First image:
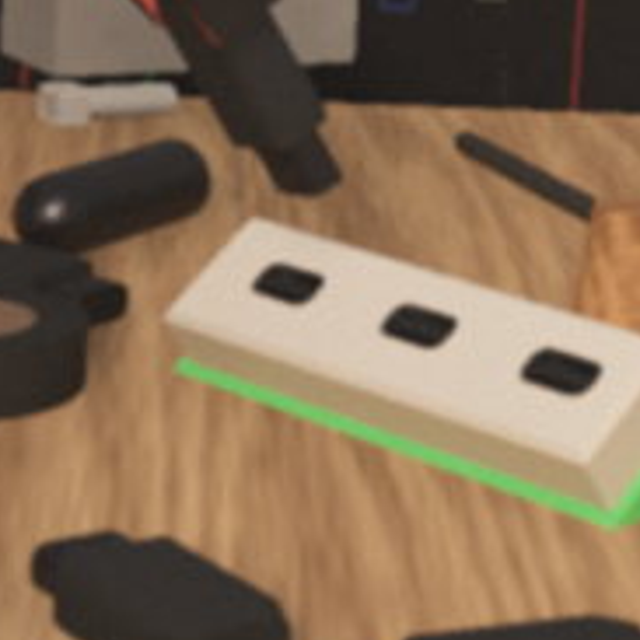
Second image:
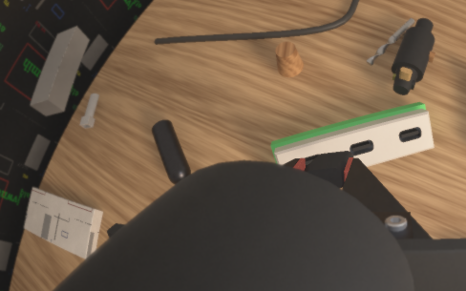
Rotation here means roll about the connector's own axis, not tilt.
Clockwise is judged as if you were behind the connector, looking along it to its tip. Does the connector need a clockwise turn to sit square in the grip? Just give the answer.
yes

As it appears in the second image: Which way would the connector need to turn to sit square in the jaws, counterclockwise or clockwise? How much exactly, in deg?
6.3° clockwise
